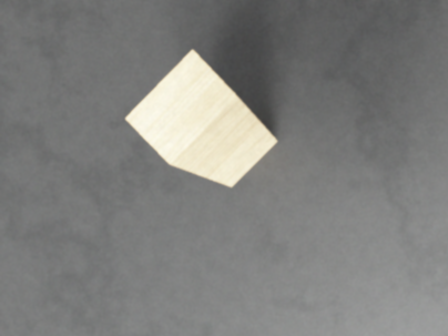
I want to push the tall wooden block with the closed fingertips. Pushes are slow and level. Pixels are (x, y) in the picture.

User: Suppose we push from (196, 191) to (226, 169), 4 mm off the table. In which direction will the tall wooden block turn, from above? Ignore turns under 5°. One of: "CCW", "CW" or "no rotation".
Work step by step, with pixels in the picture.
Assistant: In the picture, it goes mostly right.
The center of mass is at (215, 132). Projected to the push's height, it's at (237, 147).
The push's line passes below the center of mass.
Pushing right, below the center of mass, turns it counterclockwise.
Answer: CCW
